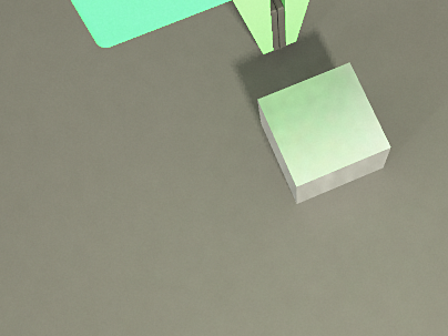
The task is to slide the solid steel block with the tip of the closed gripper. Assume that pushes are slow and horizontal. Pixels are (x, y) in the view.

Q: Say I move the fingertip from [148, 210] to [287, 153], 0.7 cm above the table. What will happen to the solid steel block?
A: It slides along with almost no turn.
